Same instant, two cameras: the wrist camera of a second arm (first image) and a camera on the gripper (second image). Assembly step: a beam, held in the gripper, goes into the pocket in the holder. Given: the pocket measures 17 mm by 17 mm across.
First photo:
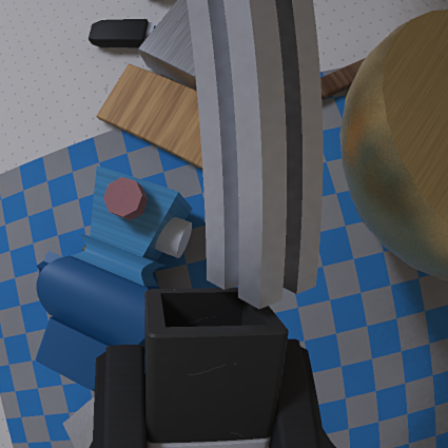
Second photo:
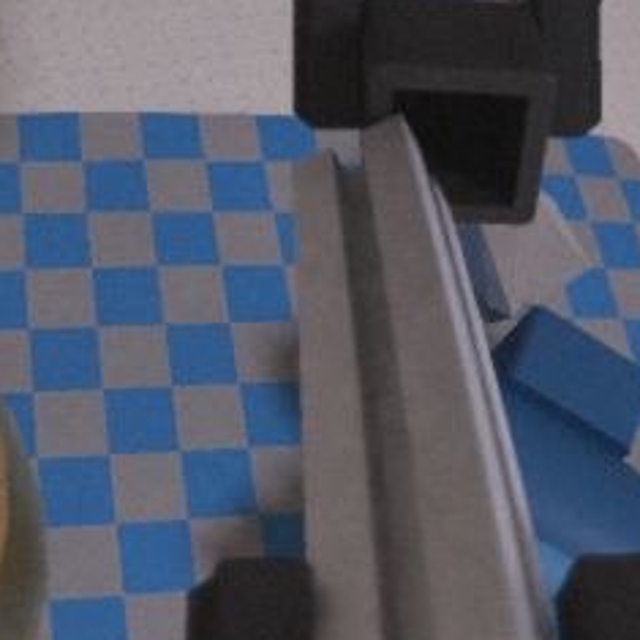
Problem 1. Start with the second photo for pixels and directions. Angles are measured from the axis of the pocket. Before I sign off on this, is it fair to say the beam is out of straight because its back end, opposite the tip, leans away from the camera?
No
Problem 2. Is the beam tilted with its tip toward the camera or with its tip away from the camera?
It's tilted 6.2° with its tip away from the camera.
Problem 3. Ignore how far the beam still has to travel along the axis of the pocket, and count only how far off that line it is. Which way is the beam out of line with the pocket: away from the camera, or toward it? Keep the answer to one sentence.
It is out of line away from the camera.
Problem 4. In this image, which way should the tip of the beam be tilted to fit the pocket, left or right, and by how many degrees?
Right, 4.4 degrees
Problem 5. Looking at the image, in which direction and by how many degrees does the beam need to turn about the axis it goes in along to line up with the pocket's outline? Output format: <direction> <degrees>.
clockwise 27.6
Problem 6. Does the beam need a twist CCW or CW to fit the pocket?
It needs a 27.6° twist CW.
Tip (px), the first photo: (261, 283)
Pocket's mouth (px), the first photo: (209, 307)
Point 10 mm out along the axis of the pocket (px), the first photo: (211, 252)
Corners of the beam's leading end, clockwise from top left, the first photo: (206, 280), (262, 262), (315, 286), (259, 309)
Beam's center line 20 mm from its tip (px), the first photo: (262, 177)
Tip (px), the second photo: (371, 186)
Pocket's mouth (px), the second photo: (456, 150)
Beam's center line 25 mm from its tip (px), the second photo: (391, 298)
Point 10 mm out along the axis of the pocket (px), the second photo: (462, 196)
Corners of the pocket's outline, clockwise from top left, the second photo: (392, 88), (530, 96), (513, 207), (385, 201)
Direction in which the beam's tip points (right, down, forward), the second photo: [0.06, -0.67, 0.74]
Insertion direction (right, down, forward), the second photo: [0.11, -0.75, 0.65]
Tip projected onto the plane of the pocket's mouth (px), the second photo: (371, 172)
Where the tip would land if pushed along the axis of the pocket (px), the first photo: (260, 299)
